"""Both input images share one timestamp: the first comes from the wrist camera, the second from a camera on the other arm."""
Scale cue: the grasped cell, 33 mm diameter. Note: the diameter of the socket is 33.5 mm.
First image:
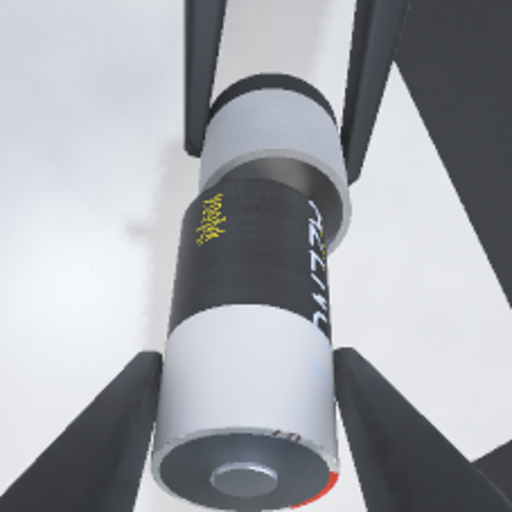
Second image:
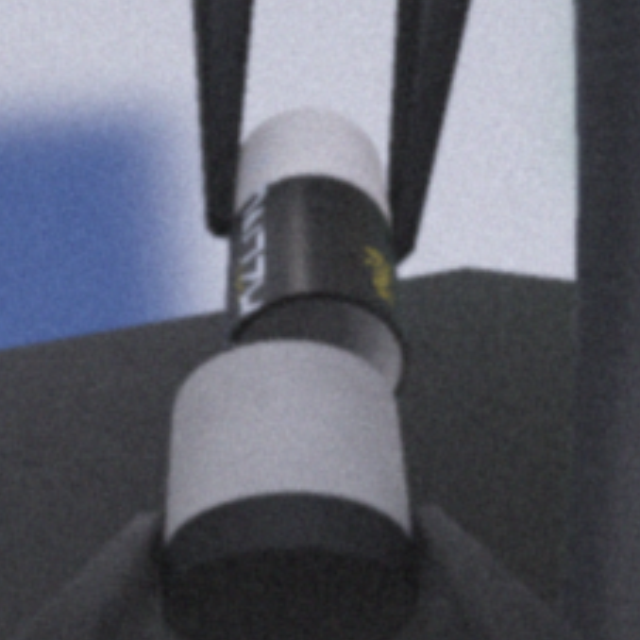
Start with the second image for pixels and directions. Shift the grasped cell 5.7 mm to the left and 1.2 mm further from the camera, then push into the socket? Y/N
No. Swing the grasped cell's tail end 5° nearer to the camera, pivoting on its tip. Then make that move, and slide it straight in.
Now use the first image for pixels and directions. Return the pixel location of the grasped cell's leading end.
(253, 234)
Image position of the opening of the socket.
(274, 217)
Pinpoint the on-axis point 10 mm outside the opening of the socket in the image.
(275, 243)
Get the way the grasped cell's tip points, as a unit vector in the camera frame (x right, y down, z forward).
[0.01, -0.79, 0.61]
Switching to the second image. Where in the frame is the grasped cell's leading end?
(316, 369)
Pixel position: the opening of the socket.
(285, 420)
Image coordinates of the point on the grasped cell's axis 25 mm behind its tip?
(311, 282)
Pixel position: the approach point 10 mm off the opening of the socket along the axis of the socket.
(284, 375)
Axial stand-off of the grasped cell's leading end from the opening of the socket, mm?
10.1 mm
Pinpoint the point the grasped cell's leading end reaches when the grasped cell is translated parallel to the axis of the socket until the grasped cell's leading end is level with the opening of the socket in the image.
(318, 414)
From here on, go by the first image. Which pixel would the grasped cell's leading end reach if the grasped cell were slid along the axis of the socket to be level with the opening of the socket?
(253, 208)
